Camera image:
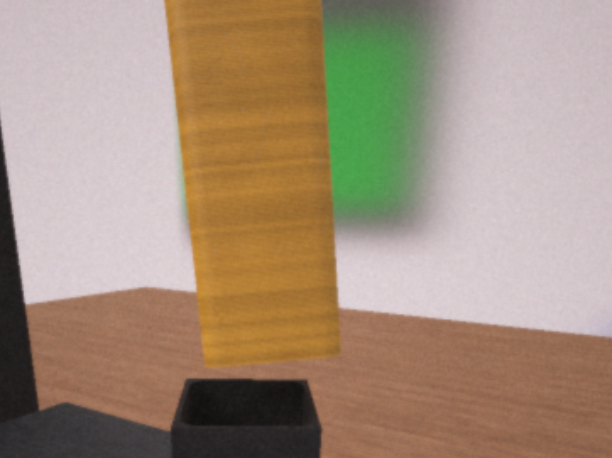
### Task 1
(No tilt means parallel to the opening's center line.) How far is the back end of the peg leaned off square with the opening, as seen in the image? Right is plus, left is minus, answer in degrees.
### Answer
-6°
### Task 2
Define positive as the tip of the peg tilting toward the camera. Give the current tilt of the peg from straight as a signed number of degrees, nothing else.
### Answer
9
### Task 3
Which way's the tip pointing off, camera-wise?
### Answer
Toward the camera.
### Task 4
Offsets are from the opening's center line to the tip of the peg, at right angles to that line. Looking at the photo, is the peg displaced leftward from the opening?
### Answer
No
